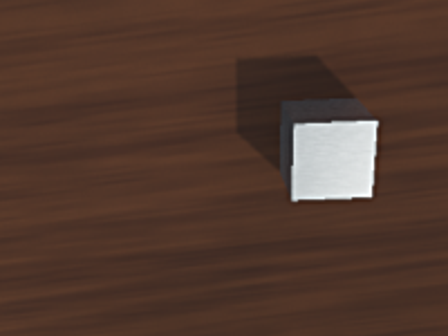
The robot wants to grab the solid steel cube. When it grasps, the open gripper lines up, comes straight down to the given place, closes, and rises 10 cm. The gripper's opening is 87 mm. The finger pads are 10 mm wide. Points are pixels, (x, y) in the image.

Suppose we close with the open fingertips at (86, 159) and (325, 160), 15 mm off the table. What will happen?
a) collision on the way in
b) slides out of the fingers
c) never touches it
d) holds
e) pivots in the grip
a
